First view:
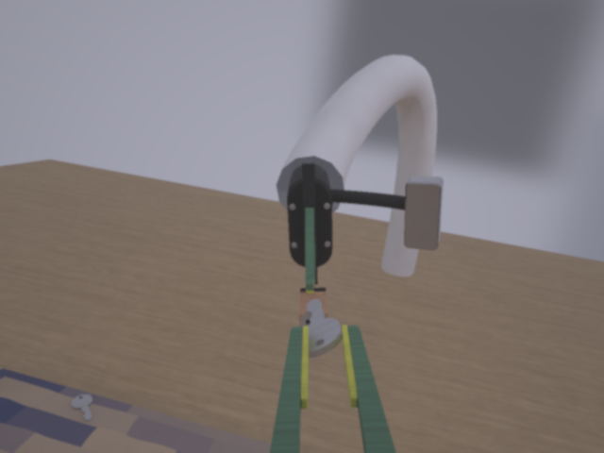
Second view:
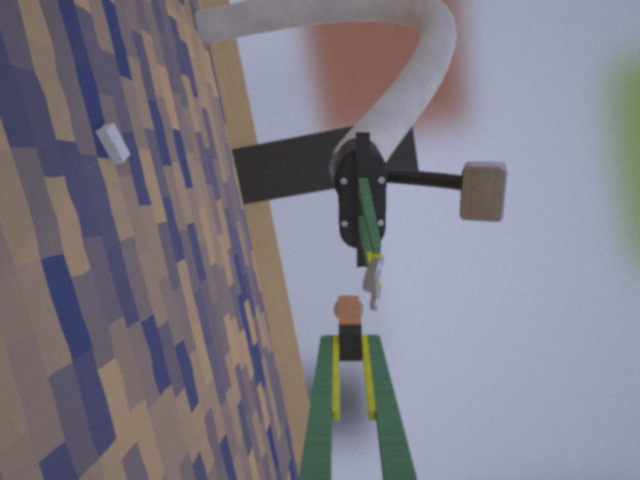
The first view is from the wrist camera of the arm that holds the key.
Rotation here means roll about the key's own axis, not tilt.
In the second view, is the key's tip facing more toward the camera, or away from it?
toward
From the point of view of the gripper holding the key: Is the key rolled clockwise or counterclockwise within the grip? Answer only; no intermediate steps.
counterclockwise
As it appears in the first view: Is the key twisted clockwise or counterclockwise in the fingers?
counterclockwise
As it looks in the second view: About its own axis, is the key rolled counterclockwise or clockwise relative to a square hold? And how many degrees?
23.4° clockwise
